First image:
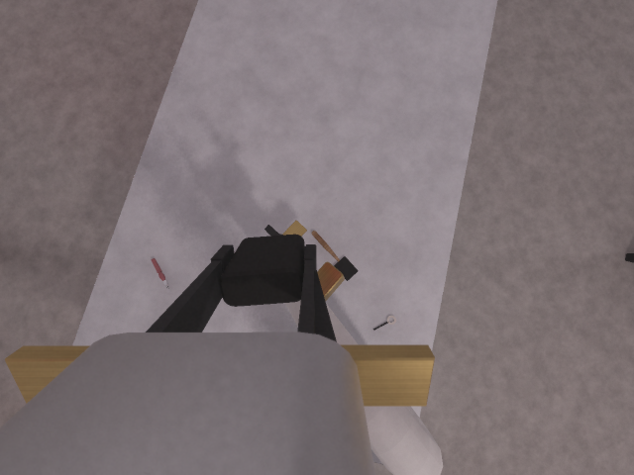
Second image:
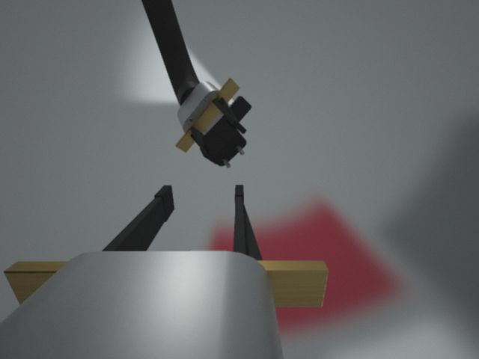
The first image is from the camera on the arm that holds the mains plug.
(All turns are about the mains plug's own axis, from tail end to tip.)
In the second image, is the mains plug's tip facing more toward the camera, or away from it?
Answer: toward

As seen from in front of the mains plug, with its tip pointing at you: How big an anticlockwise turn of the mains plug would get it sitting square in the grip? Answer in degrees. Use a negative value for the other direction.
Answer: +3.6
